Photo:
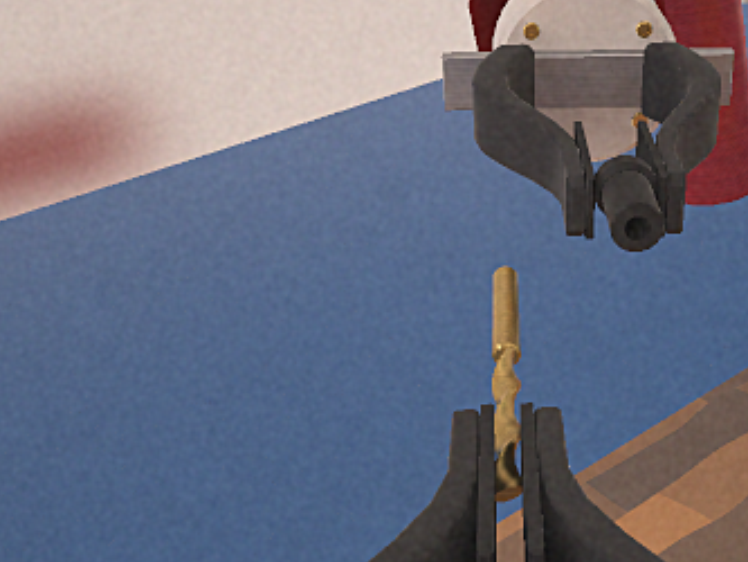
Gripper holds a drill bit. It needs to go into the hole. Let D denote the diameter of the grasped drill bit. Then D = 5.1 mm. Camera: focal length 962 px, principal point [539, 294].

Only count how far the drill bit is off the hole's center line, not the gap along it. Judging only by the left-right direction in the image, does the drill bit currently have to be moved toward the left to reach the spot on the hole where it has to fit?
No

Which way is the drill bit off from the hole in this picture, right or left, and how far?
Left, 27.9 mm

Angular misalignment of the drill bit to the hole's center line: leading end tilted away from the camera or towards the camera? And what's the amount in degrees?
0 degrees

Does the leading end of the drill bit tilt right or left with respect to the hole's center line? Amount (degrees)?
Right, 1 degree

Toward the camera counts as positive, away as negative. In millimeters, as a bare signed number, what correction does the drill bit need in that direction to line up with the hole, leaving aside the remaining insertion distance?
4.8
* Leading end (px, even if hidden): [505, 276]
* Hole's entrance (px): [637, 228]
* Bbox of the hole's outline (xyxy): [624, 216, 650, 240]
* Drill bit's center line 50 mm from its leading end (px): [507, 428]
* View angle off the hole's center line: 27 degrees
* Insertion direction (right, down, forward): [-0.04, -0.49, 0.87]
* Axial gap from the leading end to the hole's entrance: 2.0 mm
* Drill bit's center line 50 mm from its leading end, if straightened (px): [509, 426]
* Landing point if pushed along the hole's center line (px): [505, 271]
